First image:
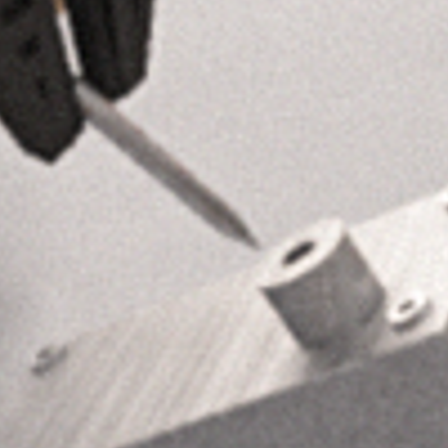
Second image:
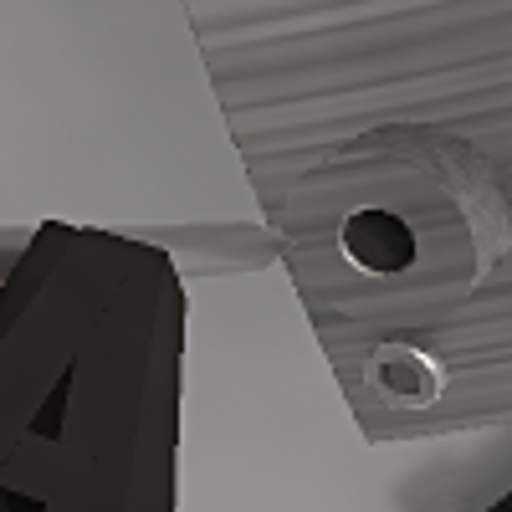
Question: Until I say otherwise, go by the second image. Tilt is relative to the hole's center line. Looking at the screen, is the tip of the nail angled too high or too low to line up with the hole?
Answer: Too low
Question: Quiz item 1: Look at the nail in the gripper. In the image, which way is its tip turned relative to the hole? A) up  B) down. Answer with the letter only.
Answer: B
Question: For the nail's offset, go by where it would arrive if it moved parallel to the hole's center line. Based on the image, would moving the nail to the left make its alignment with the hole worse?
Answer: Yes
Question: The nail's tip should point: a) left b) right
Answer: a
